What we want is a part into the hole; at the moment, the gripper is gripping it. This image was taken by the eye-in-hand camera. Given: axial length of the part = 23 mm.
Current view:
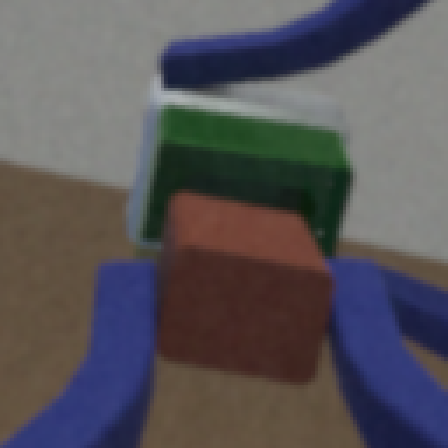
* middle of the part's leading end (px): (229, 252)
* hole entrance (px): (243, 226)
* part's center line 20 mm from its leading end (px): (243, 306)
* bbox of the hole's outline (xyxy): [167, 170, 320, 281]
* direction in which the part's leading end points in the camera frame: [-0.06, -0.05, 1.00]
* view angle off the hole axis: 29.1°
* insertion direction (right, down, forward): [-0.04, -0.29, 0.96]
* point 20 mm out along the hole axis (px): (253, 303)
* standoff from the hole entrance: 22.9 mm
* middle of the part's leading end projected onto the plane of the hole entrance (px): (221, 170)

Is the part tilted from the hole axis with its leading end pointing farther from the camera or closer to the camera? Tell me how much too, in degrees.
farther, 13.6°

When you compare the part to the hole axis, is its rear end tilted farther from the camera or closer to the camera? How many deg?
closer, 13.6°

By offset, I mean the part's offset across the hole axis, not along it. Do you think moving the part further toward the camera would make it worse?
Yes

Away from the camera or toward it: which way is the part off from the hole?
toward

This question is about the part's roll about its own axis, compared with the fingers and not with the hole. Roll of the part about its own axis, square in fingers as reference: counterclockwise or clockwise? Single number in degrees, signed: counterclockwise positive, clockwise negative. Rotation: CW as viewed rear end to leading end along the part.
-11.7

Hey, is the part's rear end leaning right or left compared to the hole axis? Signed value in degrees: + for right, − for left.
+2.7
